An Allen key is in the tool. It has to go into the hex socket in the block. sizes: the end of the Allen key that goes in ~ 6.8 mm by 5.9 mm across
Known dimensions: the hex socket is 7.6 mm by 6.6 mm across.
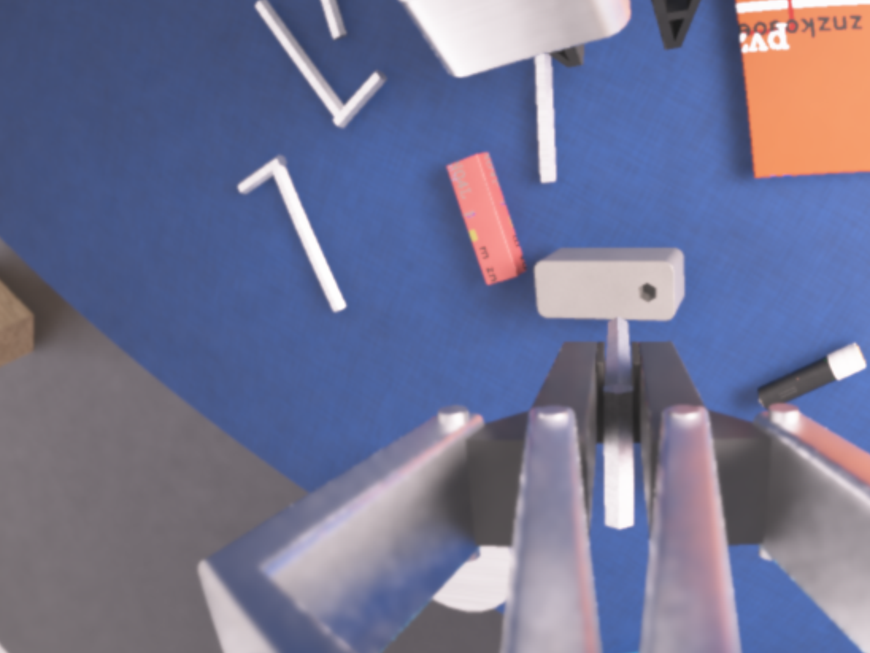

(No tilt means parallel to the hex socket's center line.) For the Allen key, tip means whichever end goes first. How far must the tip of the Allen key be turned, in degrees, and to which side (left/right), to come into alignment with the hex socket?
13 degrees, right
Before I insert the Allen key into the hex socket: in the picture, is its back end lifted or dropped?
Lifted
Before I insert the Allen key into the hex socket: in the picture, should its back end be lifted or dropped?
Dropped
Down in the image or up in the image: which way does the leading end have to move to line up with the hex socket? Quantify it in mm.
Up, 0.3 mm
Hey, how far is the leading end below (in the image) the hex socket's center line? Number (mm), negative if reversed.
0.3
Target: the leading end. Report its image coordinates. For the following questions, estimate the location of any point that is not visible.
(617,326)
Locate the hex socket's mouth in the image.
(647,292)
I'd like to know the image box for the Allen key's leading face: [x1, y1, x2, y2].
[609, 318, 626, 335]
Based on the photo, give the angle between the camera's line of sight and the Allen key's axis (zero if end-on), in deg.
12°
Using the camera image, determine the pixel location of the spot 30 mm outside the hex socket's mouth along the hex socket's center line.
(629,317)
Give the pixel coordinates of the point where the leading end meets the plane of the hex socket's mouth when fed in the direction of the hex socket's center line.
(643,292)
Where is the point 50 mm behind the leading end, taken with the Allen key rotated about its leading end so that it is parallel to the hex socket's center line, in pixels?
(571,389)
